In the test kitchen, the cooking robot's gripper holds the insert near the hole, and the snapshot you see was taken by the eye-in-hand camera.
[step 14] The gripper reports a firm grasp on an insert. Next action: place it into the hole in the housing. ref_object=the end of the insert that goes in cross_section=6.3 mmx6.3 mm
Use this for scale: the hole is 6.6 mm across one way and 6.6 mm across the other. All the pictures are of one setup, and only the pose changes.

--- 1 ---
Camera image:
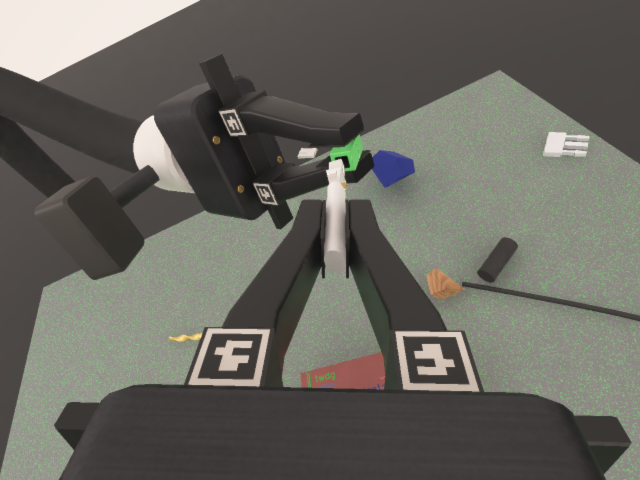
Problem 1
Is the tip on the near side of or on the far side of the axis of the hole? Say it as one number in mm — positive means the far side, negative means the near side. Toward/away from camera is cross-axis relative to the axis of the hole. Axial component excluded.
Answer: 1.5
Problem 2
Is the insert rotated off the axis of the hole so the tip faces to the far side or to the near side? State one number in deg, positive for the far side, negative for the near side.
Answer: 7
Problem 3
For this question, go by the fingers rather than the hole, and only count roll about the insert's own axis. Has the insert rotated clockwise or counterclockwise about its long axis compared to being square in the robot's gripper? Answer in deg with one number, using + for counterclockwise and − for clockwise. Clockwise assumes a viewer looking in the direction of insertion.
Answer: 16
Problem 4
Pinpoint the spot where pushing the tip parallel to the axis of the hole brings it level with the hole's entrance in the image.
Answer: [338, 163]

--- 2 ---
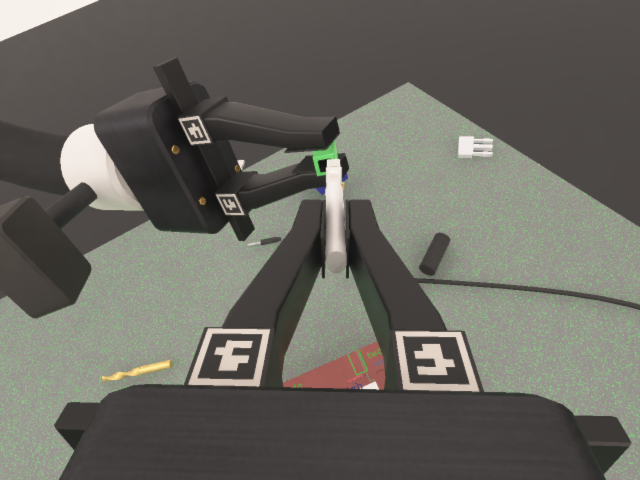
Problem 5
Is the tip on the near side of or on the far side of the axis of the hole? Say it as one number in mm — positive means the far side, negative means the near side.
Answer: -0.6
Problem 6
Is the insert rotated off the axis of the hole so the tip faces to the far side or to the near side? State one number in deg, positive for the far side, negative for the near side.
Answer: 0
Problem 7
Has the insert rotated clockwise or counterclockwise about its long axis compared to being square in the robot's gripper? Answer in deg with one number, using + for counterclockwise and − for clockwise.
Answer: 0
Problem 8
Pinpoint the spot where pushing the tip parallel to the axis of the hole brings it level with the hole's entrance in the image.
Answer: [333, 164]

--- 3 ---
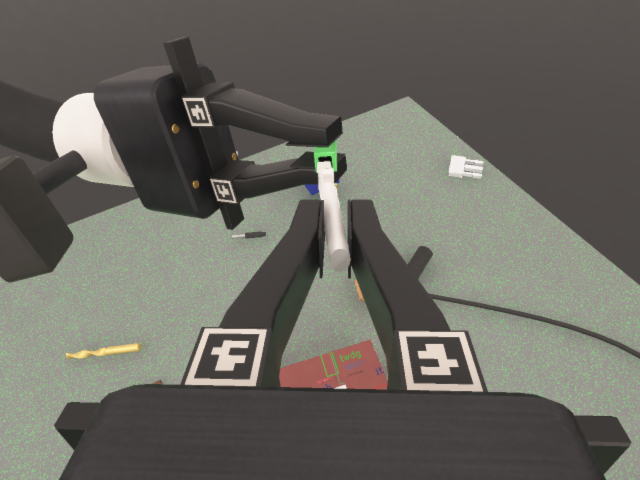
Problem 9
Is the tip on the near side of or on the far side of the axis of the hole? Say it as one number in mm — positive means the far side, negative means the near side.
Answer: 1.1
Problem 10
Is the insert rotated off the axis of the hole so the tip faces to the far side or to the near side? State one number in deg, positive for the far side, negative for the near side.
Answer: 1
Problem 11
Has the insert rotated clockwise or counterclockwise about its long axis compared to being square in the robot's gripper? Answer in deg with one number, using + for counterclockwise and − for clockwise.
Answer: 0
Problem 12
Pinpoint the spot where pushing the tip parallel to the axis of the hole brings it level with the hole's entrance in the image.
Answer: [324, 164]

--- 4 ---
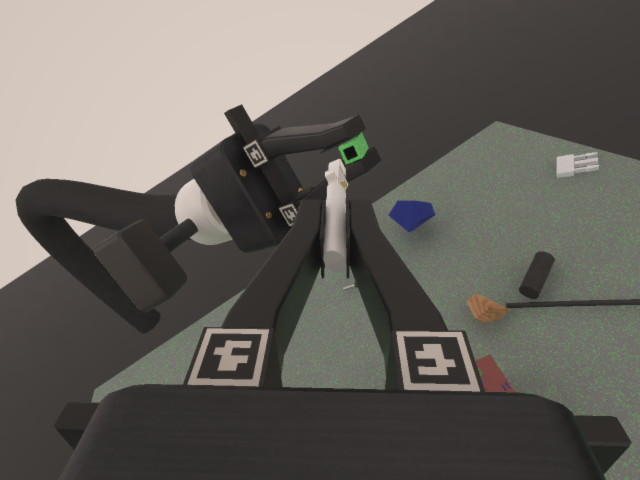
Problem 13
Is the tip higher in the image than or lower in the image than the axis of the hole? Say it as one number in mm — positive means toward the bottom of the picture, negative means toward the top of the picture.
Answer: -1.4
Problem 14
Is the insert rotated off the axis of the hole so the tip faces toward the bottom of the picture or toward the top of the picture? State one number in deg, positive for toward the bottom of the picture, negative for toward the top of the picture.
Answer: -10
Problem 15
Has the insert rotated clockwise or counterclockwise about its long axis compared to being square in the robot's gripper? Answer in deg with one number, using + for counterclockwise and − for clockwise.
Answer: 25
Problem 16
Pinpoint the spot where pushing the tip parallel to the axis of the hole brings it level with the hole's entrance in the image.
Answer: [348, 150]

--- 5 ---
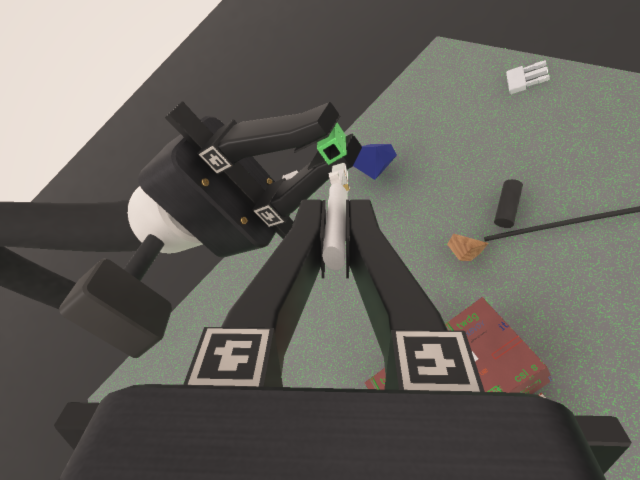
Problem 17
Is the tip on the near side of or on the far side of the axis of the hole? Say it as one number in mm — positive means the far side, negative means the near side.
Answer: 6.8
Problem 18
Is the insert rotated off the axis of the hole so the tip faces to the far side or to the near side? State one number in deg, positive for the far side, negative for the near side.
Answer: 4
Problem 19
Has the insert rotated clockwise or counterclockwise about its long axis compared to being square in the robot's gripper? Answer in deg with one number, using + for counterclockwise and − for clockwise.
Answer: 17
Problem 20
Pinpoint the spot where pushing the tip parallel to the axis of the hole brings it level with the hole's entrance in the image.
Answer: [340, 164]

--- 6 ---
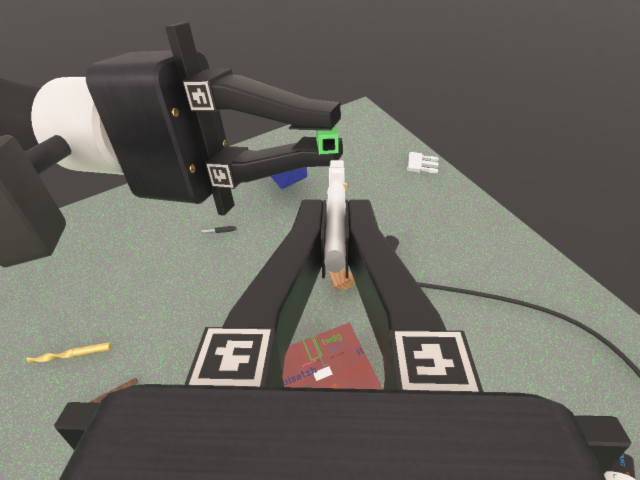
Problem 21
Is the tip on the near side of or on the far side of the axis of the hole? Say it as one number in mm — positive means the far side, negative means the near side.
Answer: 2.3
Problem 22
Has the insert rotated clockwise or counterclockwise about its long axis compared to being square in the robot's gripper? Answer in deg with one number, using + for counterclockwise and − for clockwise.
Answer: 0
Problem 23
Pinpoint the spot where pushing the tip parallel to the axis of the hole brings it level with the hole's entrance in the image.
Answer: [332, 148]
